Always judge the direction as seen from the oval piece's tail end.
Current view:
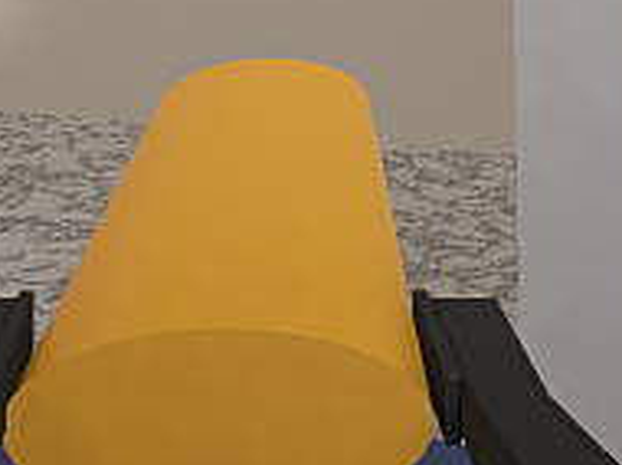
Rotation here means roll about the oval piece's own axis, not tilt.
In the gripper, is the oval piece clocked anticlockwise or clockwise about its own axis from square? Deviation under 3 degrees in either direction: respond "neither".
Anticlockwise
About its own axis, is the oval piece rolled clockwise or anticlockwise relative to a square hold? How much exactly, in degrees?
Anticlockwise, 4 degrees
